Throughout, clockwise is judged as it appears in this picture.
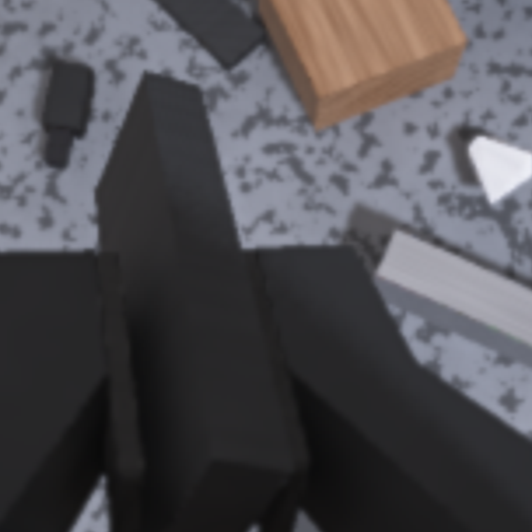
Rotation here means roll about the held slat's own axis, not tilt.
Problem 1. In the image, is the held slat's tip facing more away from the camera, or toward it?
Away
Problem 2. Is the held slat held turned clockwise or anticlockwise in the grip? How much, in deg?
Clockwise, 18°
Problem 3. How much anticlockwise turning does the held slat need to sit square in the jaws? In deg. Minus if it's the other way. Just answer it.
+18
